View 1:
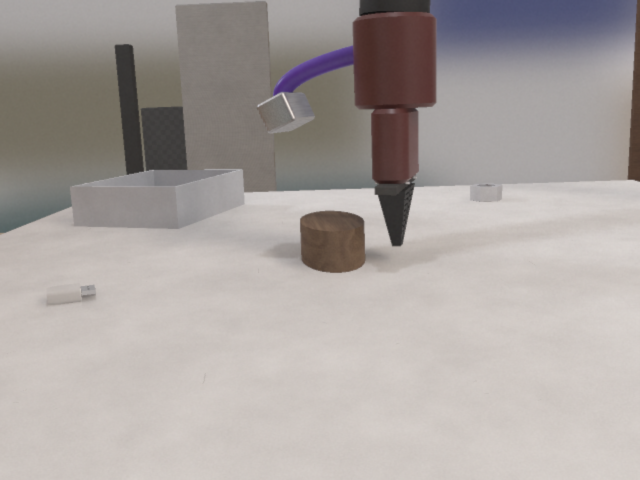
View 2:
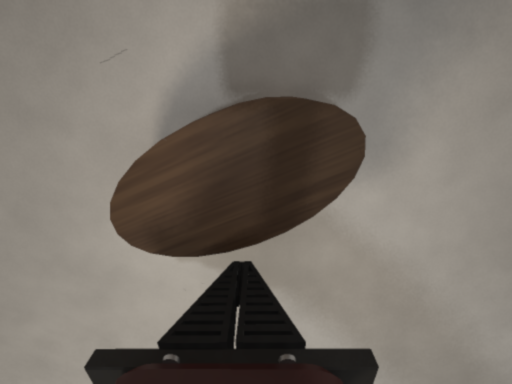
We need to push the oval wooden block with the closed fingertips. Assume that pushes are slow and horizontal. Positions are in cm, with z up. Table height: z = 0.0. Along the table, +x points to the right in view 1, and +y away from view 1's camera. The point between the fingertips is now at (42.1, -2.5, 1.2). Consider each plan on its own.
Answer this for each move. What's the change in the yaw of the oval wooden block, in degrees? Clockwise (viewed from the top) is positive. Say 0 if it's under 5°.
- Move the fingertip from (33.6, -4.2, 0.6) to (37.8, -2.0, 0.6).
-19
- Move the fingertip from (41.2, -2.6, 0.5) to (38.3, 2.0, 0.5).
-18
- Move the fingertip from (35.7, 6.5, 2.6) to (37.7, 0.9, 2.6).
11
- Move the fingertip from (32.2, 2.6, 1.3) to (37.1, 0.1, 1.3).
13
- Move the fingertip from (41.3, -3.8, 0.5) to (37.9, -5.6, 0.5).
24
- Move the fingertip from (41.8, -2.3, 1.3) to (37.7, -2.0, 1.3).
19
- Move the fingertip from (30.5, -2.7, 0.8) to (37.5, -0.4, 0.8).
31
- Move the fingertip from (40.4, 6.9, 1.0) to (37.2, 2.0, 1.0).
-16
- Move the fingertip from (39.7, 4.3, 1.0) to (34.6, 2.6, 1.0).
-41
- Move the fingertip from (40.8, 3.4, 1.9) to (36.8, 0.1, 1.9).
-22
